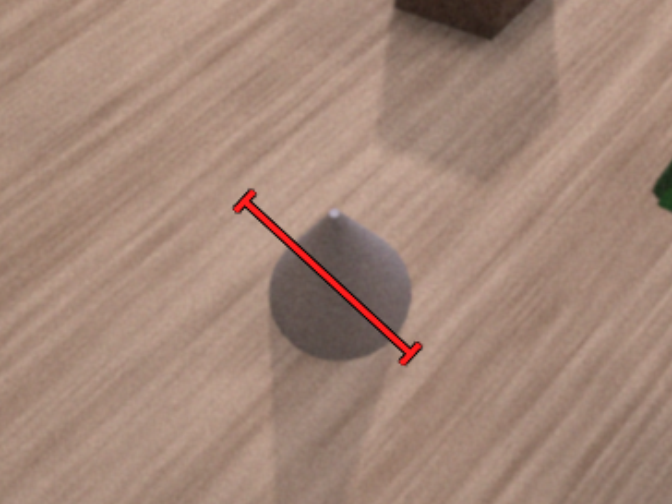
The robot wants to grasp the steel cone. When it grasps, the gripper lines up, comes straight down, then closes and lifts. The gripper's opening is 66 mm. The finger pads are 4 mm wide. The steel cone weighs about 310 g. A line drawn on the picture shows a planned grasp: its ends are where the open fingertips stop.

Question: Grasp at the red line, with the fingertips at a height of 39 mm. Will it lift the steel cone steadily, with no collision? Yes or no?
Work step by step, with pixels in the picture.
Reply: Open fingertips: [244, 201] and [410, 353]
Way in: clear.
The fingers overlap it by 6 mm from their tips.
They meet a corner or a slope.
That's too steep for friction to hold.
Answer: No
